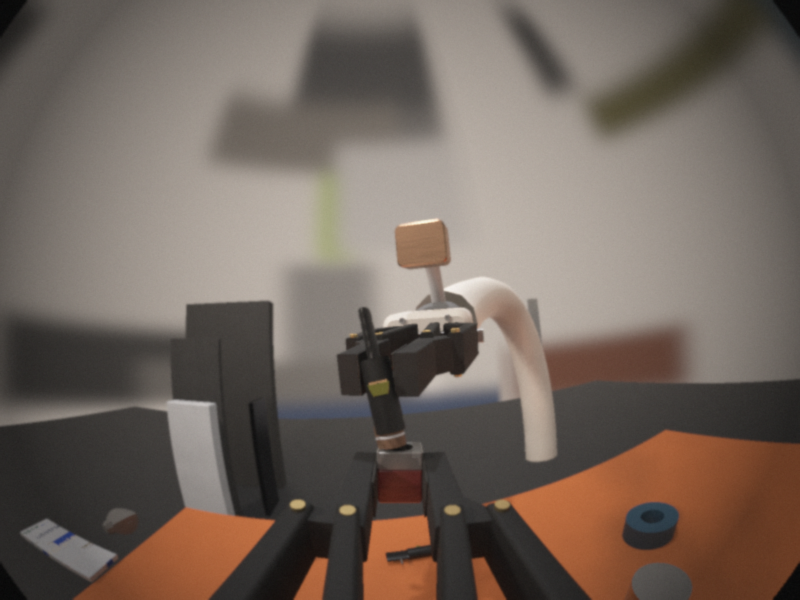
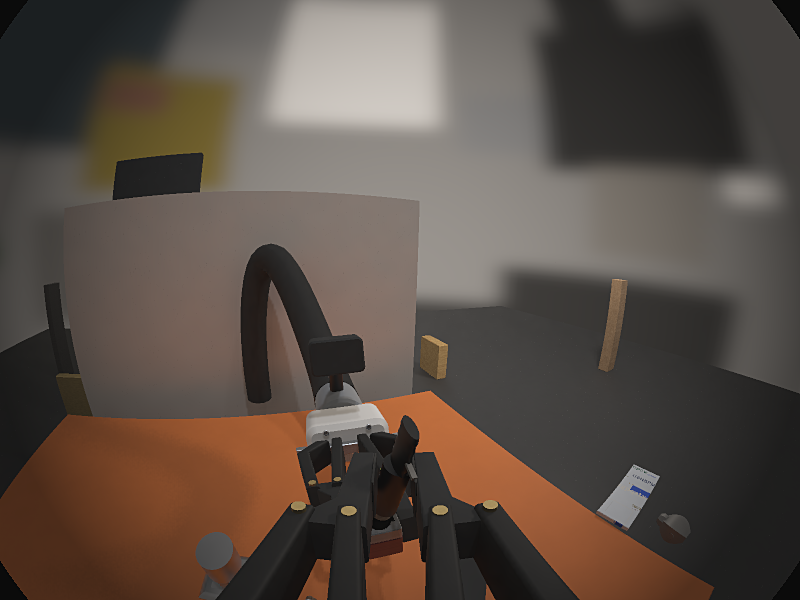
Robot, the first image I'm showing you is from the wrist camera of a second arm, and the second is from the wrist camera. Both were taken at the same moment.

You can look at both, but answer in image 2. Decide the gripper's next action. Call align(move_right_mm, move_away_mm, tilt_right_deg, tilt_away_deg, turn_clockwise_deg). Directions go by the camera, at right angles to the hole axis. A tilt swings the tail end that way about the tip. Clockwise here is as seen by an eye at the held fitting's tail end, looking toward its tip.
align(-1.4, -4.2, -14, 5, -1)
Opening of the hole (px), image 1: [400, 446]
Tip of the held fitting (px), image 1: [394, 446]
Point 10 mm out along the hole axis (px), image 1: [400, 424]
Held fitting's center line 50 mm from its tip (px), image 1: [367, 328]
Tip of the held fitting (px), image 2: [381, 512]
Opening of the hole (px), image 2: [379, 521]
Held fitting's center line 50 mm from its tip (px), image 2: [406, 440]
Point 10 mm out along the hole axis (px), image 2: [377, 509]
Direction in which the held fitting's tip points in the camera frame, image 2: [-0.22, 0.95, 0.23]
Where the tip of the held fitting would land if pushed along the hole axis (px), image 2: [381, 514]
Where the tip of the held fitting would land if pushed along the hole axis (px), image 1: [394, 449]
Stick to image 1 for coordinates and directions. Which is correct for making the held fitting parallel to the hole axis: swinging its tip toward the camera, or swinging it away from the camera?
Away
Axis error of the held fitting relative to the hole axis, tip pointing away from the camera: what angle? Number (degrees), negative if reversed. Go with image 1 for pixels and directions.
-7
